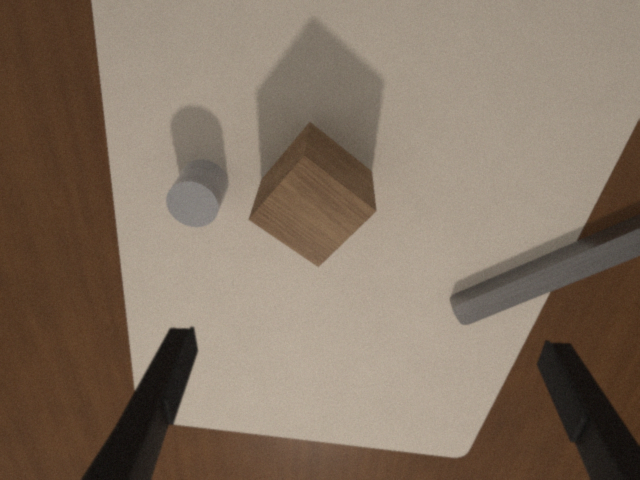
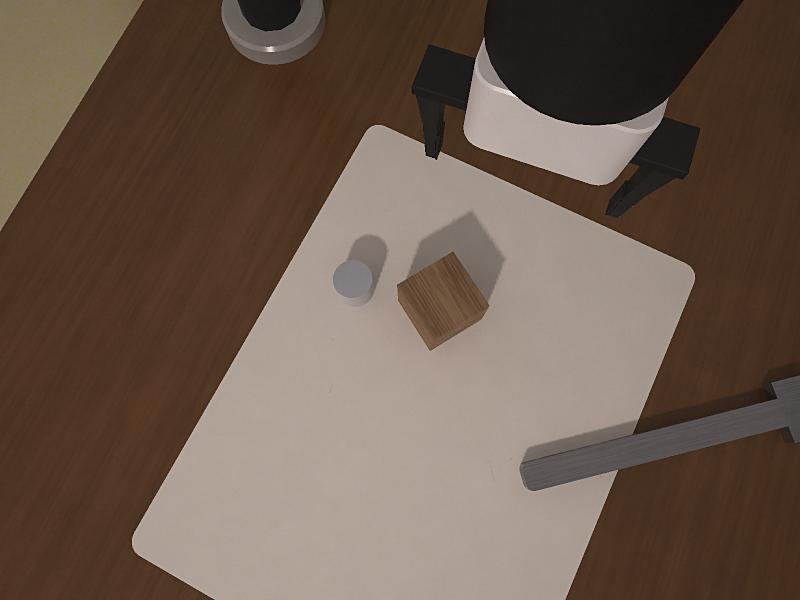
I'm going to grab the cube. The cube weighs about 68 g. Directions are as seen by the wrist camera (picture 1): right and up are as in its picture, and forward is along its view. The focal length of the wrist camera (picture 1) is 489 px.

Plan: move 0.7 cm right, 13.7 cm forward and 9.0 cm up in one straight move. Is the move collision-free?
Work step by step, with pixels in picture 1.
Path of the gripper's tip: (367, 345) to (354, 125)
Height above the table: 17.9 cm to 1.5 cm
Nothing is in the way.
Answer: Yes.

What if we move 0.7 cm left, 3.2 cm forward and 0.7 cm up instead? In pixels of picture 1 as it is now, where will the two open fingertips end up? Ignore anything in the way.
(200, 297) and (475, 308)

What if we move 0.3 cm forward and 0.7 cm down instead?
(199, 362) and (534, 375)

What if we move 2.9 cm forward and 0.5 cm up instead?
(219, 306) and (499, 316)

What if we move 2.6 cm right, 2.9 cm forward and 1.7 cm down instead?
(300, 371) and (581, 383)

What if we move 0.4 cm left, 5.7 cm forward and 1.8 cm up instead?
(222, 260) and (460, 268)

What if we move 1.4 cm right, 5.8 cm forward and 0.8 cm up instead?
(270, 286) and (506, 294)

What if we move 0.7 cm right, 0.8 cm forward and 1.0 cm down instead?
(227, 369) and (550, 382)

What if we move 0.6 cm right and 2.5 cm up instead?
(219, 245) and (563, 257)
